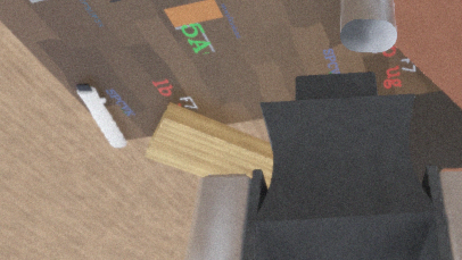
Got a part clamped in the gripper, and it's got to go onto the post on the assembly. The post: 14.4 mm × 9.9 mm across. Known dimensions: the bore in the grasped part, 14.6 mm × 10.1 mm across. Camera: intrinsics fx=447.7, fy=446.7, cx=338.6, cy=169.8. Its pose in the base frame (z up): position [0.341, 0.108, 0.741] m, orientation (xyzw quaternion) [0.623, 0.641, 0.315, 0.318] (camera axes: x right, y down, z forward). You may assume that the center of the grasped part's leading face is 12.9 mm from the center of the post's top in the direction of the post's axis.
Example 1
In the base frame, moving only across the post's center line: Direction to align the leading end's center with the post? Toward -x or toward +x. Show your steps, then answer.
Move to the right ≈ 8.2 mm, along [-0.05, 1.00, 0.00]
Move away from the viewer ≈ -7.4 mm, along [1.00, 0.05, 0.00]
x: 8.2 × -0.05 + -7.4 × 1.0 = -7.8 mm
=> -x

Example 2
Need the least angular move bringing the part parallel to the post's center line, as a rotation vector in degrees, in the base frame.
[4, -4, 0]

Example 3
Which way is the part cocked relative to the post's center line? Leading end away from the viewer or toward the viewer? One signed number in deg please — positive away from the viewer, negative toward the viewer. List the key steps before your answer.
Leading end at (335, 93)
30 mm back along its center line: (343, 199)
If it were straight, that would be at (333, 194)
The difference has a component of 6.0 px away from the viewer
At about 2.62 px/mm, that's 6.0 / 2.62 = 2.3 mm
Its back end leans asin(2.3 / 30) = 4° that way, so its leading end points toward the viewer
=> -4

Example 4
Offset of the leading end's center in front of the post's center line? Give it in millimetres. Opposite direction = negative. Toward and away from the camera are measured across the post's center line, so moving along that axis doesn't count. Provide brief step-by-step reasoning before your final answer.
Leading end at (335, 93), post at (368, 36)
Gap along the axis ≈ 12.9 mm
Pushed straight on, it lands at (336, 60)
Its miss has a component of 23.3 px away from the viewer
Scale that way ≈ 3.15 px/mm
Offset = 23.3 / 3.15 = 7.4 mm
=> -7.4

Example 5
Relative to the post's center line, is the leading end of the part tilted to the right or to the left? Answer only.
Left

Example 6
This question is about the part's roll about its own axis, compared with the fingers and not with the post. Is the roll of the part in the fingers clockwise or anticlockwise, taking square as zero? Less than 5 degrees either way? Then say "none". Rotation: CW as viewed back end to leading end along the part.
none

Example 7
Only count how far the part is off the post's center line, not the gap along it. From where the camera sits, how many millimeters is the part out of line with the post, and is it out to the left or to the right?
8.2 mm, to the left

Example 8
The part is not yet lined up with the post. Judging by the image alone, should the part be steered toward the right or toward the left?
Toward the right

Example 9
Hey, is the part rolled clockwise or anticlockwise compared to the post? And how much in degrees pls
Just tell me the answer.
Anticlockwise, 4 degrees

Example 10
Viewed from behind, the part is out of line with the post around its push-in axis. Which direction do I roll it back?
Clockwise

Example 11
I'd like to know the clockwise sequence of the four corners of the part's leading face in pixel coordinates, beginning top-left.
(294, 75), (375, 70), (372, 110), (300, 114)

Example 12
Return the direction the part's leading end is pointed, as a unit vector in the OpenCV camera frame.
[-0.06, -0.84, 0.54]

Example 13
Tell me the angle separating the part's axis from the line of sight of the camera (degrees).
48 degrees

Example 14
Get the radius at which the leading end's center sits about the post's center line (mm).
11.0 mm
